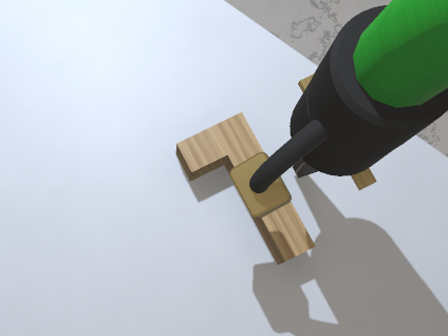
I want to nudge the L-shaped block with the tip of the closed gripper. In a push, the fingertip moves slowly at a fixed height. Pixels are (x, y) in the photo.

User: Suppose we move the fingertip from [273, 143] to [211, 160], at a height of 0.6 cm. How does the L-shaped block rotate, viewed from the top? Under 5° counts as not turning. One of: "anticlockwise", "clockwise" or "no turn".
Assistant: anticlockwise
